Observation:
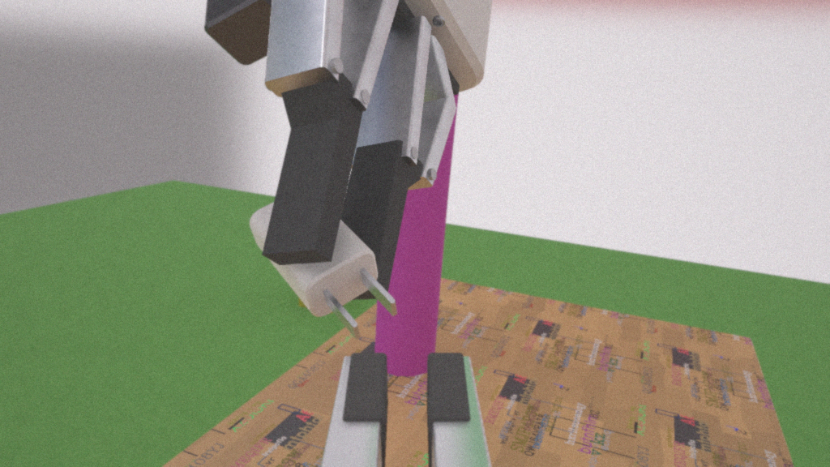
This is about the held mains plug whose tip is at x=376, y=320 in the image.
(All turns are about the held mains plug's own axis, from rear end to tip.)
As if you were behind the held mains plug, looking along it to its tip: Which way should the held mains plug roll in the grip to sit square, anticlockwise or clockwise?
Clockwise

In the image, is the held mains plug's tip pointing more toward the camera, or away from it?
Toward

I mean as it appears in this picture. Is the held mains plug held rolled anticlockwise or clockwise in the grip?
Clockwise
